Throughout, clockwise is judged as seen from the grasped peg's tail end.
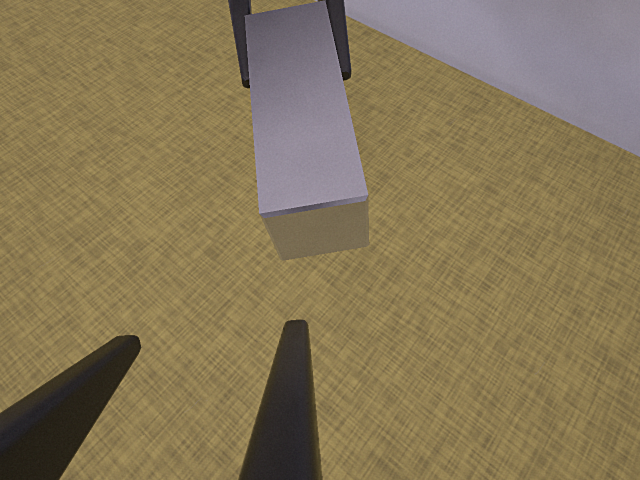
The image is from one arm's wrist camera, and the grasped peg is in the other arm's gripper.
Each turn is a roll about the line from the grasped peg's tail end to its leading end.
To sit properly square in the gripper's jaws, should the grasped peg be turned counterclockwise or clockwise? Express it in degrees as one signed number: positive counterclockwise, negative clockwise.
+7
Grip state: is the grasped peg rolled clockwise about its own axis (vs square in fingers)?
yes
